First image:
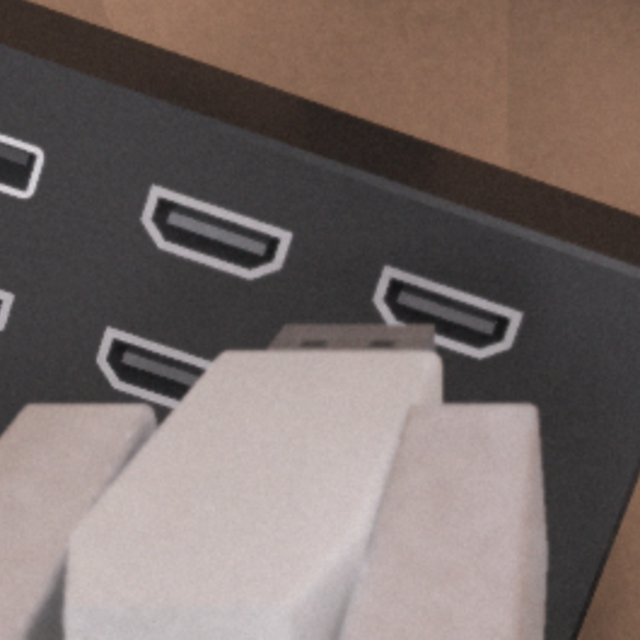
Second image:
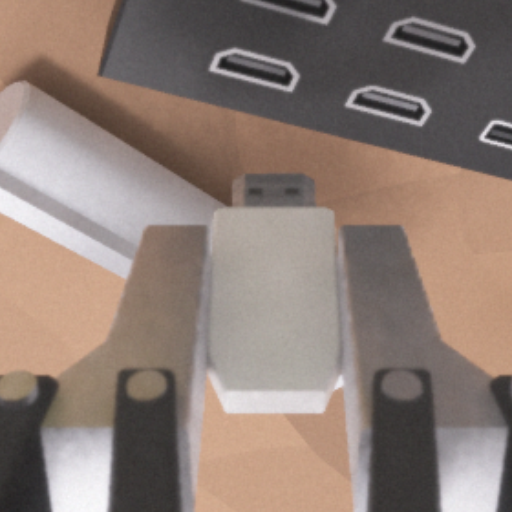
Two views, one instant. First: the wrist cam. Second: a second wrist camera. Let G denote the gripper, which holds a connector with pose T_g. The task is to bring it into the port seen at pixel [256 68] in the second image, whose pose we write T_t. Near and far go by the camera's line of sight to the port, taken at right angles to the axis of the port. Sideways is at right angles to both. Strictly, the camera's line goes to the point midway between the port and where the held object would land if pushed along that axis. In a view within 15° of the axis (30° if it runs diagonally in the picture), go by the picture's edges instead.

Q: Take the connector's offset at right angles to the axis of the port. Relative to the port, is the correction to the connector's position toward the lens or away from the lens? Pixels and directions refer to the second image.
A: Toward the lens
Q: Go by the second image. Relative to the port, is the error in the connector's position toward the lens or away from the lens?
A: Away from the lens
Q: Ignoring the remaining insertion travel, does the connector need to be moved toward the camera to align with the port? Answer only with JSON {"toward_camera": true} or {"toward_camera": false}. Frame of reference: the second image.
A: {"toward_camera": true}
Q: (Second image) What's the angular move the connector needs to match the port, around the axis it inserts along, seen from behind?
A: 20.1 degrees clockwise
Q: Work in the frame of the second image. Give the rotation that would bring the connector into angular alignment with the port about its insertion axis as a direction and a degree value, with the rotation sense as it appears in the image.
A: clockwise 20.1 deg
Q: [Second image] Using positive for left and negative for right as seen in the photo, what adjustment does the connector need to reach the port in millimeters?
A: +3.2 mm
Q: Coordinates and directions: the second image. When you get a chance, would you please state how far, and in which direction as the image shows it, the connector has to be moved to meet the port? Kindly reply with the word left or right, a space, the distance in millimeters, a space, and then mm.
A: left 3.2 mm
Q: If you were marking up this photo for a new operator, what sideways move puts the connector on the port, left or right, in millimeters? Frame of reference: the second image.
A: Left, 3.2 mm
